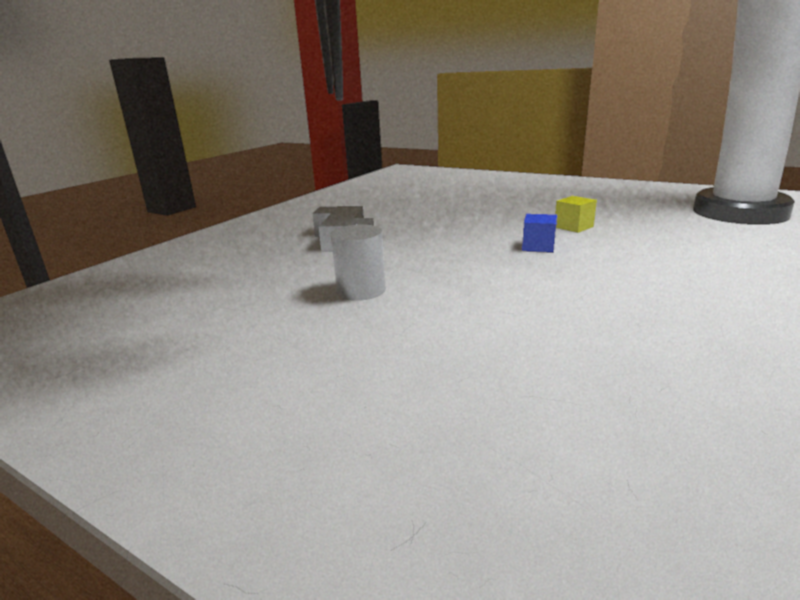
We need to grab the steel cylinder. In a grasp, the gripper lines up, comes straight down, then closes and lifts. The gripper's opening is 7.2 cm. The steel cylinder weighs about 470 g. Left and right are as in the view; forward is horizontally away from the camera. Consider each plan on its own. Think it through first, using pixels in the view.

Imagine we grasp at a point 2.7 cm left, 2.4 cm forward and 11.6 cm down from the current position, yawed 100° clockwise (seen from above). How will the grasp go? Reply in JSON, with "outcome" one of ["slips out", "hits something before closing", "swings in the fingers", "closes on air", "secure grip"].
Open fingertips: (275, 251) and (364, 247)
Their height above the table: 3.1 cm
Way in: a finger hits the steel cylinder at (362, 227).
Answer: {"outcome": "hits something before closing"}

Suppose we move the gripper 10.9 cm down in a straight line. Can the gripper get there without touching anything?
Path of the gripper's tip: (334, 96) to (348, 250)
Height above the table: 14.6 cm to 3.8 cm
Nothing is in the way.
Answer: Yes
